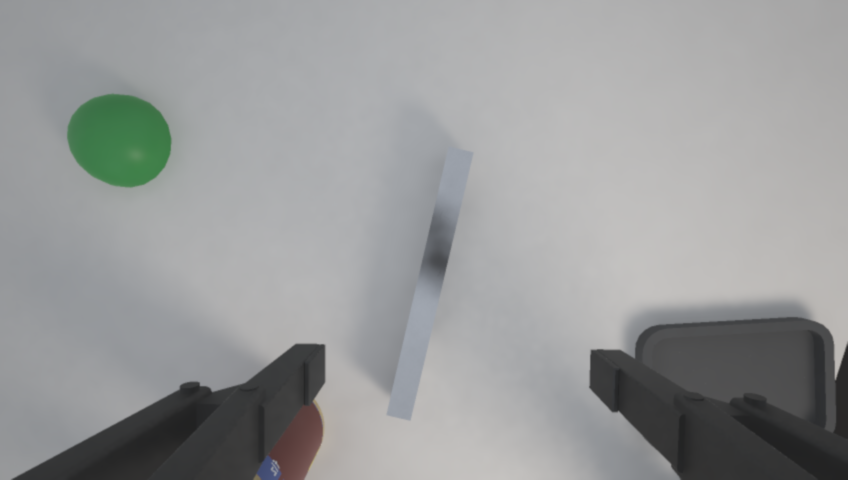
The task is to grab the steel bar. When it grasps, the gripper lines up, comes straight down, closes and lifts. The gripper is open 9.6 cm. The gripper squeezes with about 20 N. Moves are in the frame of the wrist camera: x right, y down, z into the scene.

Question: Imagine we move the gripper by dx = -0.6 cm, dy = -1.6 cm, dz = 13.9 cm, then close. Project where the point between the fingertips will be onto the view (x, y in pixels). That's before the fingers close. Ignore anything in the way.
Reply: (431, 283)

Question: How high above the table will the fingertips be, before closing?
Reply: 3.6 cm

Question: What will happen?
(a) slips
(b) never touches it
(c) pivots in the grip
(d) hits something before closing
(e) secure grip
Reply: b
